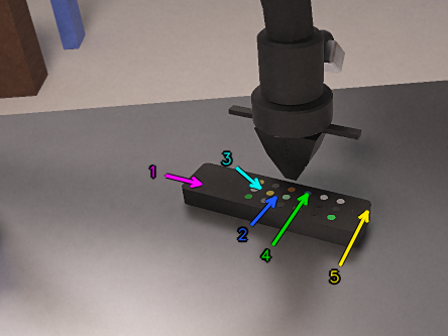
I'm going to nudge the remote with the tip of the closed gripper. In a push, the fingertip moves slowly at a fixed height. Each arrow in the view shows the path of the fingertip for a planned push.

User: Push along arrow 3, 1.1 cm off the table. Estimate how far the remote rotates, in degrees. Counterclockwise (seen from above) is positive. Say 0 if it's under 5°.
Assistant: 12
